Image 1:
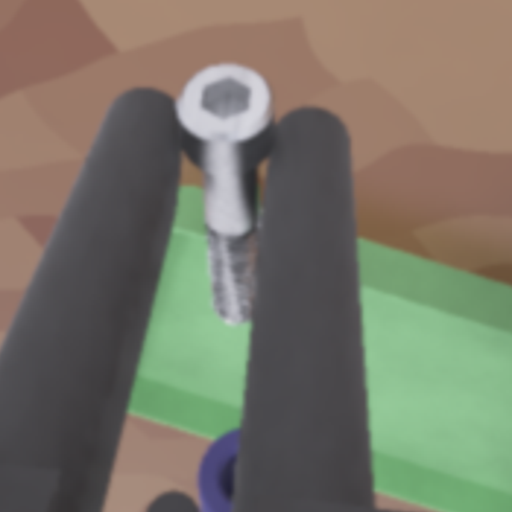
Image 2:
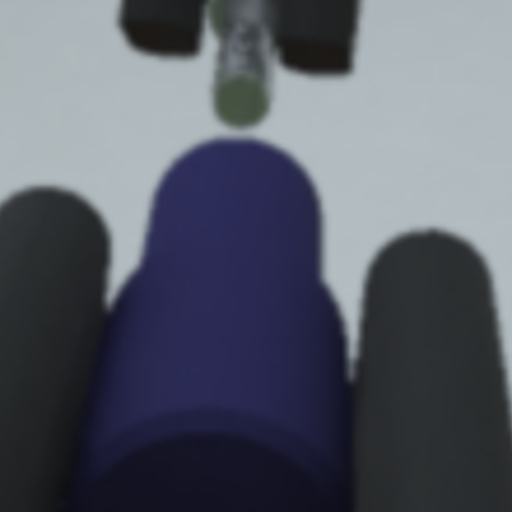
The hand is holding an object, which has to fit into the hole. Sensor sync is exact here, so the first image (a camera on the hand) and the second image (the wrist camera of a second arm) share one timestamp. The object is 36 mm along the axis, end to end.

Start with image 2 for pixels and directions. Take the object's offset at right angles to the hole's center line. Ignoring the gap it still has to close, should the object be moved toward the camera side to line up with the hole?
Yes
